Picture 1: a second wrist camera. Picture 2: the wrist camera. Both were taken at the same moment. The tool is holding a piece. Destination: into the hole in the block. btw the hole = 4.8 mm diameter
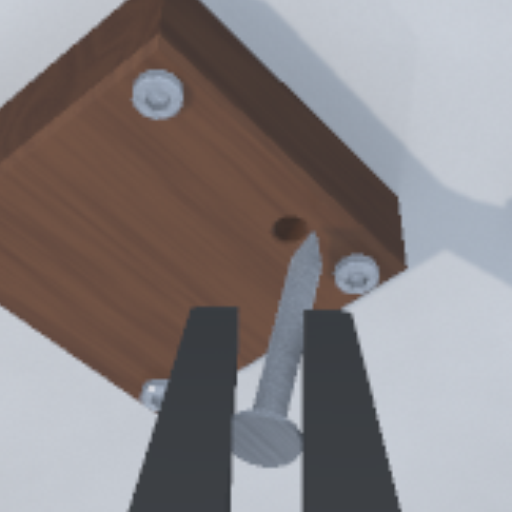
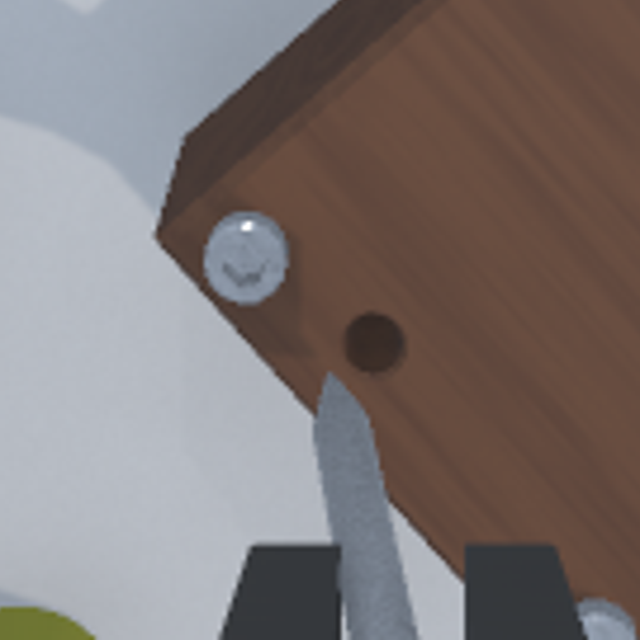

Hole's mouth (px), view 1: (290, 231)
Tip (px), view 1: (313, 233)
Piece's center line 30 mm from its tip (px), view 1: (275, 387)
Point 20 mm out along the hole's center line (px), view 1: (293, 329)
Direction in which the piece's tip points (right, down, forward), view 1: [0.17, -0.72, 0.67]
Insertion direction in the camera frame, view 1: [-0.01, -0.73, 0.69]
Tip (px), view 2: (330, 376)
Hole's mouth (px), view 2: (372, 346)
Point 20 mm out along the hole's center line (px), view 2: (360, 521)
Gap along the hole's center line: 0.0019 m
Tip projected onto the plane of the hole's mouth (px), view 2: (331, 362)
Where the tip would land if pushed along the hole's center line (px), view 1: (313, 224)

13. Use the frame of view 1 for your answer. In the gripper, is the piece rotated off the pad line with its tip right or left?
Right

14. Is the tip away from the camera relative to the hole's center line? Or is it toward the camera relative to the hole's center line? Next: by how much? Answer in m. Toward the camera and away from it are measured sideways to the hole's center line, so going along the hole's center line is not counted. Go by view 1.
Toward, 0.0011 m

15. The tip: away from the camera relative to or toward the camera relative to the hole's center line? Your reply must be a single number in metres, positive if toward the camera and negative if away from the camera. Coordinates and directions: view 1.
0.0011

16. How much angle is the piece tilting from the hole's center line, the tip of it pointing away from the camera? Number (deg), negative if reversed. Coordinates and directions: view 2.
1

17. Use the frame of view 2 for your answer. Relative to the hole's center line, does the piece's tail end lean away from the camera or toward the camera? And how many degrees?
Toward, 1°

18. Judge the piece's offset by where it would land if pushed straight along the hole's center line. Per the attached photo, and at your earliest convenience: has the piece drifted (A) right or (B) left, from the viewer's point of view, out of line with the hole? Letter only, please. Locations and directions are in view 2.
B

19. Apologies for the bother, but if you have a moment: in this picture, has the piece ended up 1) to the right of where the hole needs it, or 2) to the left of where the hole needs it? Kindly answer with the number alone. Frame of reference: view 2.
2
